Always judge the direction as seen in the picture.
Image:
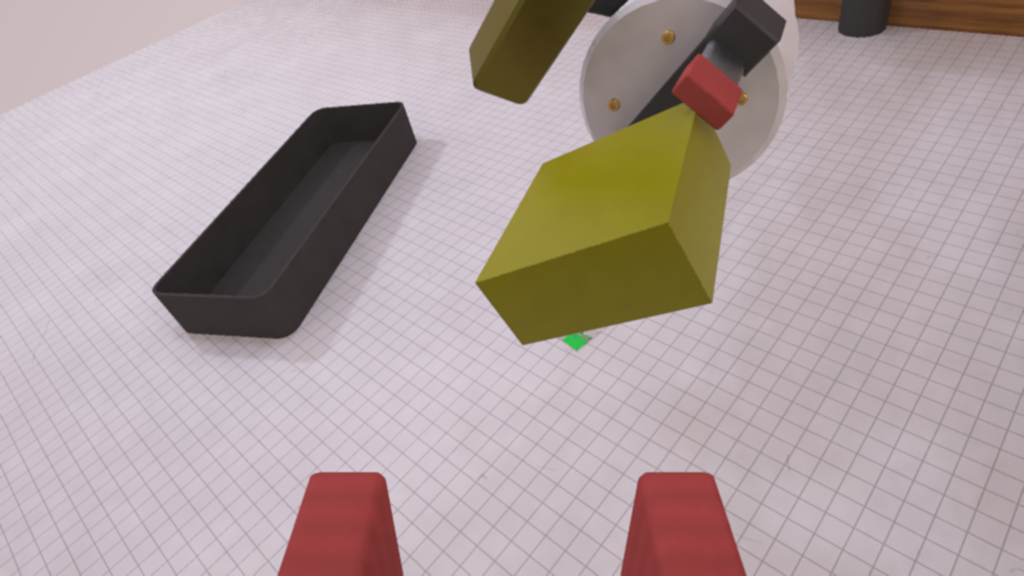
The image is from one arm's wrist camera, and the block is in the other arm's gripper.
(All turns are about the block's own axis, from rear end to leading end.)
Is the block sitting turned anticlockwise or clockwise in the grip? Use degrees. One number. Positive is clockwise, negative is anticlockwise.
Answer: 25.6
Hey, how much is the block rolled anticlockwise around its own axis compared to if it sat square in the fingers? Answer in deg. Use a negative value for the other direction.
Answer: -25.6
